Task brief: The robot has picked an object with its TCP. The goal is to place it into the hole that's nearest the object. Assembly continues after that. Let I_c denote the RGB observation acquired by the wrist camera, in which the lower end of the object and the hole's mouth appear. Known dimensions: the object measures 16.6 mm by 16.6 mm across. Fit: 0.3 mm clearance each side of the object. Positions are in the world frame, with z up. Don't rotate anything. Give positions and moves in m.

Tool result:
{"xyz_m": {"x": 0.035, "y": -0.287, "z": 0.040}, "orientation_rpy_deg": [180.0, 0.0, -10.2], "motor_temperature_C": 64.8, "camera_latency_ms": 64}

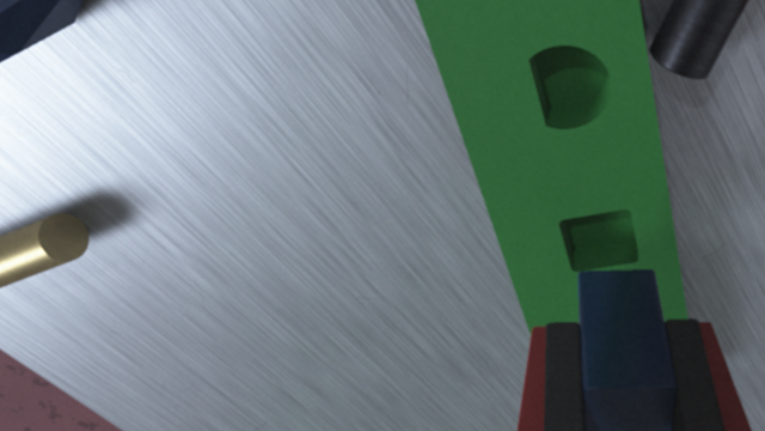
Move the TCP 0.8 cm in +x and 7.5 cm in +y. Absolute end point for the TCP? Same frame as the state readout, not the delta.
{"x": 0.043, "y": -0.212, "z": 0.040}
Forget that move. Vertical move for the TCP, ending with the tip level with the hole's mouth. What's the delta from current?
{"x": 0.000, "y": 0.000, "z": -0.017}
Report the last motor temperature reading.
64.8 C
